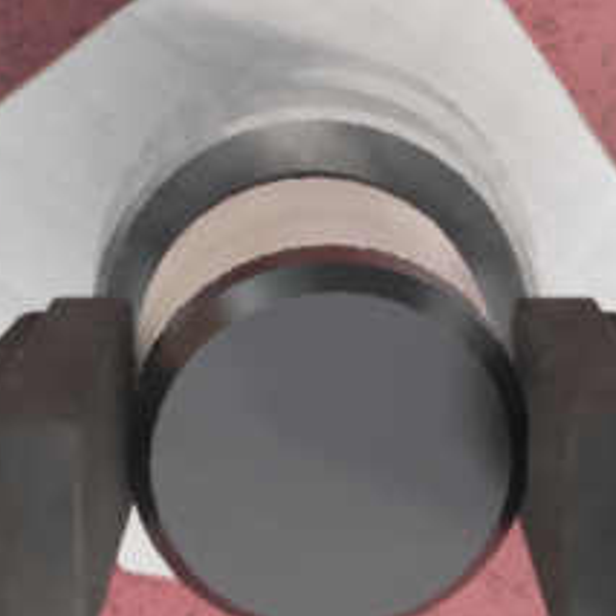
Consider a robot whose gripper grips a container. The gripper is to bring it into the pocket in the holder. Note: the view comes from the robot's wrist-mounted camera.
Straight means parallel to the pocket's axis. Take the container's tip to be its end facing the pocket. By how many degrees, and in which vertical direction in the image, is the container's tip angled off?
5° up
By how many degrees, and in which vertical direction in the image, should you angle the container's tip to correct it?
5° down
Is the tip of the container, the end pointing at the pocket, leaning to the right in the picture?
No
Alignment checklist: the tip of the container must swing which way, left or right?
right
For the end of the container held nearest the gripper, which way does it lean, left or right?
right
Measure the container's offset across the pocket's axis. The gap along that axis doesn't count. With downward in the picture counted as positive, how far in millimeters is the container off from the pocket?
-0.8 mm
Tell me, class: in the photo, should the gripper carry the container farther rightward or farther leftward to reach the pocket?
It should carry it farther rightward.
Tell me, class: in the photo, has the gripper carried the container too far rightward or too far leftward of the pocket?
It has carried it too far leftward.
